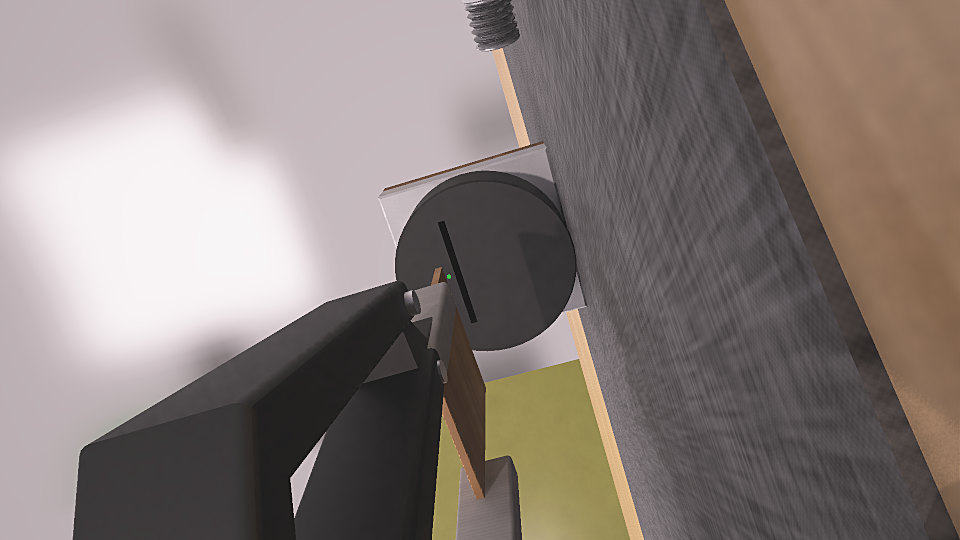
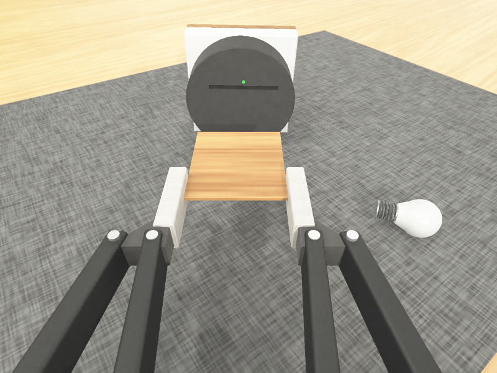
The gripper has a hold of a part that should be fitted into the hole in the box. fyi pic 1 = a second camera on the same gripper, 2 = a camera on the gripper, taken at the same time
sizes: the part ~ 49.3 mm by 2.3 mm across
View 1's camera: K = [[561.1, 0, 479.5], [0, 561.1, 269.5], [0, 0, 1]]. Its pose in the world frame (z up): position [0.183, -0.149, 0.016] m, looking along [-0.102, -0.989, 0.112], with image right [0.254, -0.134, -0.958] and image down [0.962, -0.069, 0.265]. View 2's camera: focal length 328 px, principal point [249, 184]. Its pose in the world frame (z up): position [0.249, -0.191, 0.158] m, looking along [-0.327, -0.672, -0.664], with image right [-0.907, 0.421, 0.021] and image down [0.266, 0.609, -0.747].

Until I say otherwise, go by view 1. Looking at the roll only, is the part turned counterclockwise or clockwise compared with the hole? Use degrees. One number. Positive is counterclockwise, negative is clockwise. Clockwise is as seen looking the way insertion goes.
1.2
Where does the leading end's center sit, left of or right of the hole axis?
Right
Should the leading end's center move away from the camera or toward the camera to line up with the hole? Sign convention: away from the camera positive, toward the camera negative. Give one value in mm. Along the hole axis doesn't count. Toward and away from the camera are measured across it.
-0.8
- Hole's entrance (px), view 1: [458, 273]
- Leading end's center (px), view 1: [461, 330]
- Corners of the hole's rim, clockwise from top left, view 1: [437, 222], [444, 220], [477, 321], [471, 323]
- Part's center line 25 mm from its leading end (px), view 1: [457, 365]
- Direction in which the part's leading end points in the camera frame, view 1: [0.01, -0.34, 0.94]
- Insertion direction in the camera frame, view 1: [0.02, -0.34, 0.94]
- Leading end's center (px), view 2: [238, 133]
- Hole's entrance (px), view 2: [243, 87]
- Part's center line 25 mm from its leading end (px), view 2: [237, 158]
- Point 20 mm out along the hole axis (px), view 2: [243, 100]
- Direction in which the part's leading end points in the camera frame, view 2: [0.00, -0.66, 0.75]
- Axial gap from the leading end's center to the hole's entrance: 54.7 mm
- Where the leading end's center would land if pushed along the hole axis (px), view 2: [240, 92]
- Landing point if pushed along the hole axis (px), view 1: [467, 276]
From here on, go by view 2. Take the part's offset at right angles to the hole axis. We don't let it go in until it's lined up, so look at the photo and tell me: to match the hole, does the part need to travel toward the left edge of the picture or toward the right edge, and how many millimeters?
Toward the right edge, 2.4 mm
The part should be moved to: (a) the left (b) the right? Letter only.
b
